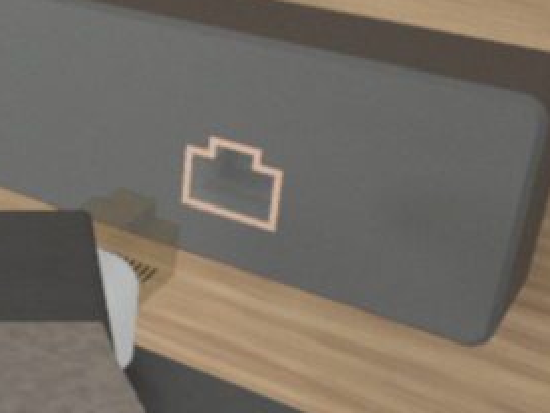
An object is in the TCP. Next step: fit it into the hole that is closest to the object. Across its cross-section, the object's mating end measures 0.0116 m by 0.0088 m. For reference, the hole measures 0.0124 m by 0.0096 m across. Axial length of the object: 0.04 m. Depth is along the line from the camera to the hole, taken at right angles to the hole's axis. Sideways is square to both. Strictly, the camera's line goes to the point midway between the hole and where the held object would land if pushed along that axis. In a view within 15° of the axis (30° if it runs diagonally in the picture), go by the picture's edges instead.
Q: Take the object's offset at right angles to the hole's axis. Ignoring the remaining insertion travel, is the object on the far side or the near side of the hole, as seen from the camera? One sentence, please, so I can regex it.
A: It is on the near side.

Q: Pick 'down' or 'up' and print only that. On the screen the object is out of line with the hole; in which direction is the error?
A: up
